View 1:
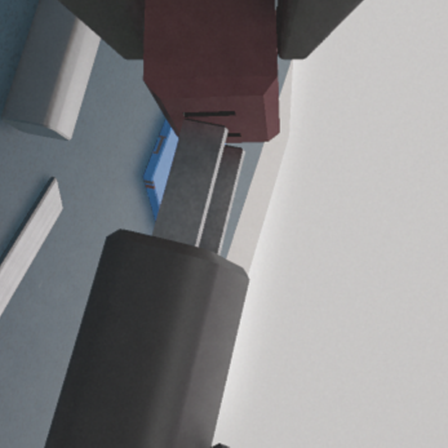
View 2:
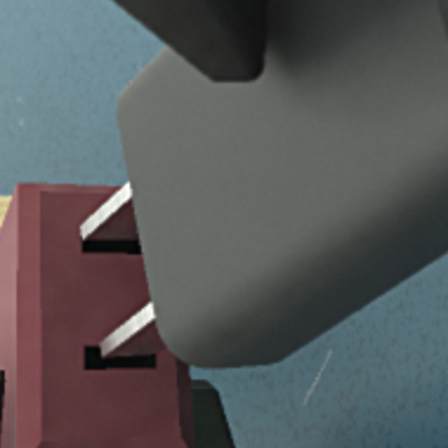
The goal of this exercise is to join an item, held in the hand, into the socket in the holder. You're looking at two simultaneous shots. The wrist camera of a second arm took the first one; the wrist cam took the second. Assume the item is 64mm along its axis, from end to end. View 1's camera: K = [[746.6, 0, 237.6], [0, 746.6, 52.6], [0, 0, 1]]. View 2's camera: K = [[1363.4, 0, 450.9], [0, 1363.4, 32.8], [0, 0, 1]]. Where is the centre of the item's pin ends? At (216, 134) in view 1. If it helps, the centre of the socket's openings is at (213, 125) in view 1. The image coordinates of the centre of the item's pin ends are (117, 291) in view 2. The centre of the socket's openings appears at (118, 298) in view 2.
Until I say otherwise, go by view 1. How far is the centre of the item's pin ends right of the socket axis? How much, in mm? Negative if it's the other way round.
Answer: 0.4

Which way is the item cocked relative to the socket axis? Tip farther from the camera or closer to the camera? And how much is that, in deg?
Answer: Closer, 2°

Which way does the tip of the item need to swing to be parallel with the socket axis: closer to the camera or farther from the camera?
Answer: Farther

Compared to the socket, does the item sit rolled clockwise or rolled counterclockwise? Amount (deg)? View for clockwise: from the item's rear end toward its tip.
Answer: Counterclockwise, 8°

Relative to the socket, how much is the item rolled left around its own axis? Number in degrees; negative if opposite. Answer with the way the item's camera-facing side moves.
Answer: 8
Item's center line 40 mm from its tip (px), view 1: (141, 421)
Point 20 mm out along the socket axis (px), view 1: (214, 263)
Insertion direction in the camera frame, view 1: [-0.02, -0.94, 0.34]
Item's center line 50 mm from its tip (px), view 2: (404, 55)
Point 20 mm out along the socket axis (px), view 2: (165, 215)
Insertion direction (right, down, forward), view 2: [-0.40, 0.53, 0.74]
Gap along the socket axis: 1.3 mm
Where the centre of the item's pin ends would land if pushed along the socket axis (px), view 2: (114, 296)
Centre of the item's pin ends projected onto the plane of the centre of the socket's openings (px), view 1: (216, 125)

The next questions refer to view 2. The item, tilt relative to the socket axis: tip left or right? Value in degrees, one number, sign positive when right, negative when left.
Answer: -13
